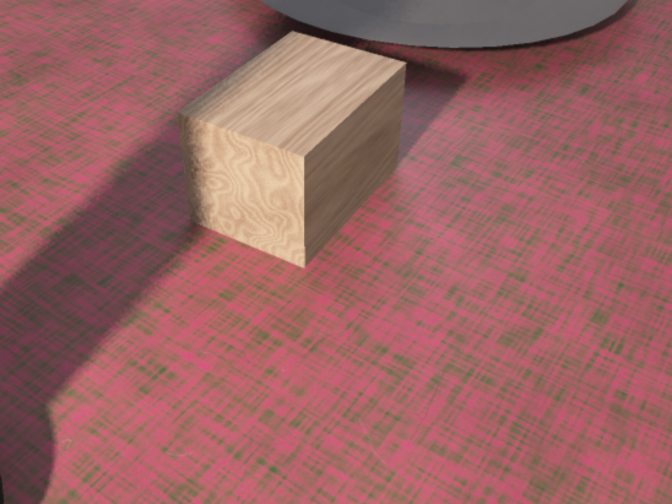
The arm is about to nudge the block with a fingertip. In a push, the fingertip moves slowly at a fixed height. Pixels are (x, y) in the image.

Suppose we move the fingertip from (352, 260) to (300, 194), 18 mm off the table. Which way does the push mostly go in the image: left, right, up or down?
up

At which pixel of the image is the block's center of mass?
(298, 141)

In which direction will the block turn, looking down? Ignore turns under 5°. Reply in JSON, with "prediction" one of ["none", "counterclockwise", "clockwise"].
{"prediction": "clockwise"}
